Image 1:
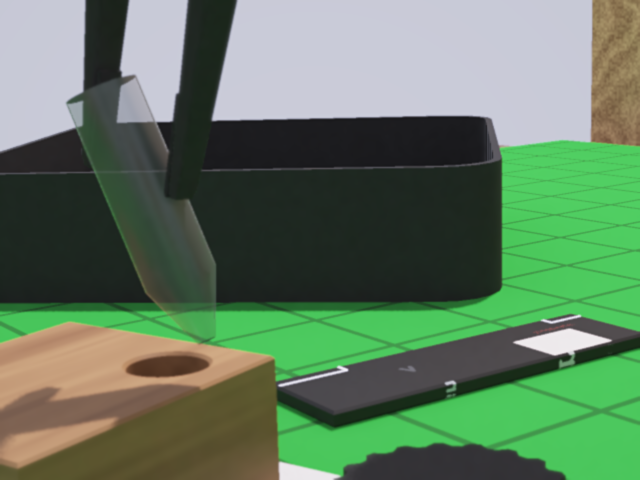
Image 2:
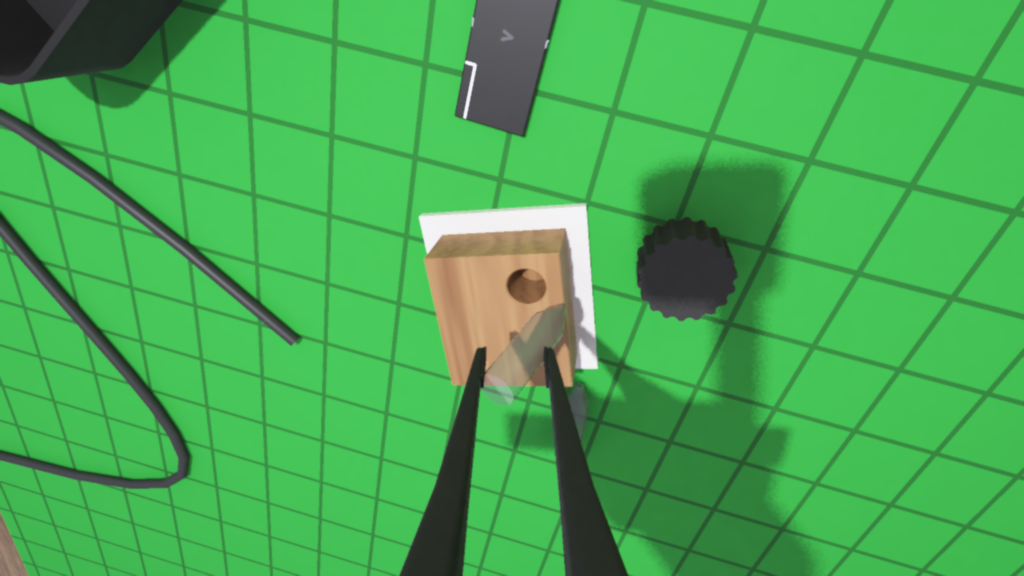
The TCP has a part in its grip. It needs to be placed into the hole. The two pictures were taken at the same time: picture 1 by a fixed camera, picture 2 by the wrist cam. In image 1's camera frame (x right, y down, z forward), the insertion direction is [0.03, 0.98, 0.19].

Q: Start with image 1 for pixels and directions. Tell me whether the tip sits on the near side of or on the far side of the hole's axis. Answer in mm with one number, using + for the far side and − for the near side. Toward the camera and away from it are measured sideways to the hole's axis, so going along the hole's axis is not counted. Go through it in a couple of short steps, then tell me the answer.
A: Image 1: tip at [206, 340], hole at [167, 363]
Image 2: tip at [561, 308], hole at [526, 287]
Let g be the gap along the axis, d the offset away from image 1's camera, and s the offset to the right in image 1
s ≈ 6.7 mm
In image 1 it looks 3.3 mm out along the axis: 0.96 g + 0.28 d = 3.3
In image 2 it looks 14.1 mm across the axis (right is positive): -0.9 d + 0.43 s = 14.1
Solving: g = 7.1 mm, d = -12.5 mm
Answer: -12.5
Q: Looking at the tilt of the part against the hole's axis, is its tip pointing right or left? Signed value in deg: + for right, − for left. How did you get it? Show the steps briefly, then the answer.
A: Tip at [206, 340]
30 mm back along its center line: [133, 167]
If it were straight, that would be at [197, 154]
The difference has a component of 64.4 px left
At about 6.42 px/mm, that's 64.4 / 6.42 = 10.0 mm
Its back end leans asin(10.0 / 30) = 19° that way, so its tip points right
Answer: 19
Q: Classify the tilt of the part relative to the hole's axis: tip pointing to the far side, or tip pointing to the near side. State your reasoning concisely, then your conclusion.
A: If it were straight, the part would be seen about 75° from end-on
It's seen about 85° from end-on
Its back end leans 85 - 75 = 10° to the far side, so its tip points to the near side
Answer: Near side
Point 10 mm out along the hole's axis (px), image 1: [164, 307]
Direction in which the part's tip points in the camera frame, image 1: [0.38, 0.92, 0.05]
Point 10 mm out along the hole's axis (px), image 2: [521, 301]
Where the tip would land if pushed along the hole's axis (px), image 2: [563, 298]
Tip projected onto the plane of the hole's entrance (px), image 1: [209, 383]
